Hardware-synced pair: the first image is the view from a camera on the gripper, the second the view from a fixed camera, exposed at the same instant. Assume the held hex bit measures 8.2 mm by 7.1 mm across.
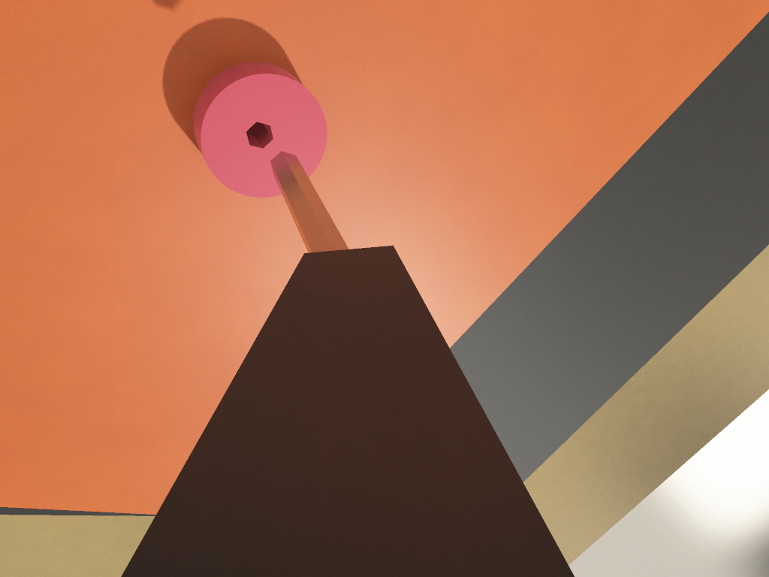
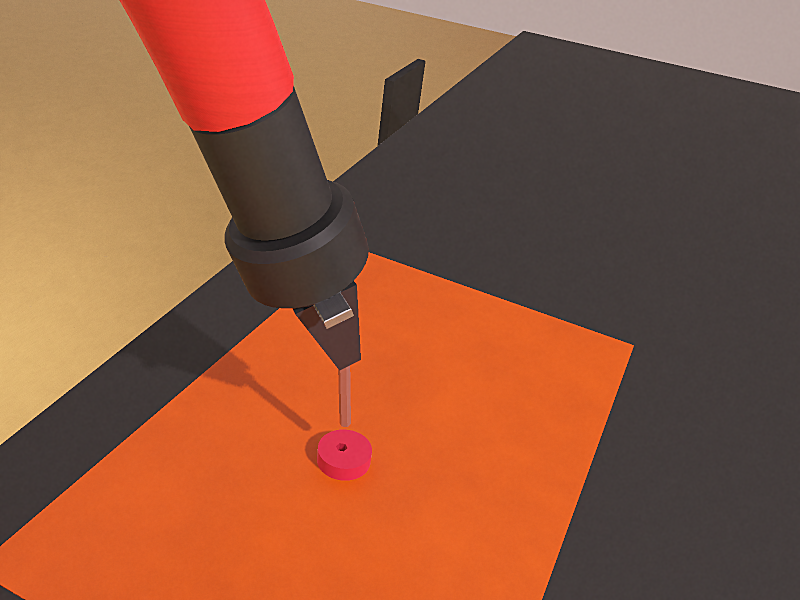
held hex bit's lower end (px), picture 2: [345, 423]
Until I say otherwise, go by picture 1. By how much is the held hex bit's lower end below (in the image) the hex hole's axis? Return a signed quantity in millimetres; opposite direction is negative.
-0.4
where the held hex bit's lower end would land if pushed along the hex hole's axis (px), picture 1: [262, 133]
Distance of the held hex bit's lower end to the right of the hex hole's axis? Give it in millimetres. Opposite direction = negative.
0.8
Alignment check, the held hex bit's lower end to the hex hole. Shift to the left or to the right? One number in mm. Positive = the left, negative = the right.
0.8
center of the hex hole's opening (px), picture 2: [341, 447]
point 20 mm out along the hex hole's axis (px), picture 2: [343, 426]
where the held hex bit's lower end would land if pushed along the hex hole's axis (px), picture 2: [342, 446]
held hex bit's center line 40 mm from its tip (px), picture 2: [344, 380]
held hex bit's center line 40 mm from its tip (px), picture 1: [321, 238]
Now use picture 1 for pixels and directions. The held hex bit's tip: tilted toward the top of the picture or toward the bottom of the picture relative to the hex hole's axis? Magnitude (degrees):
down, 2°
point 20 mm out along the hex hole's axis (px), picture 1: [278, 162]
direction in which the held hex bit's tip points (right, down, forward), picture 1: [-0.35, -0.58, 0.74]
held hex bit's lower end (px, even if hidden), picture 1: [284, 164]
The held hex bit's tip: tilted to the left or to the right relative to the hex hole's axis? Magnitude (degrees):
right, 5°
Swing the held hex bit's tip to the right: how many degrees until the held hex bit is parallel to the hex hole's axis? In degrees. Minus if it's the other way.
-5
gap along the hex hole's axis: 22.4 mm
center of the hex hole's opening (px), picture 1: [259, 135]
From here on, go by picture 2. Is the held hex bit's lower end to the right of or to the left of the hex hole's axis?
right
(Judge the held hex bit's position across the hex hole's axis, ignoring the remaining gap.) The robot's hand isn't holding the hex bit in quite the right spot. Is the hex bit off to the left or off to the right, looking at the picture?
It's off to the right.
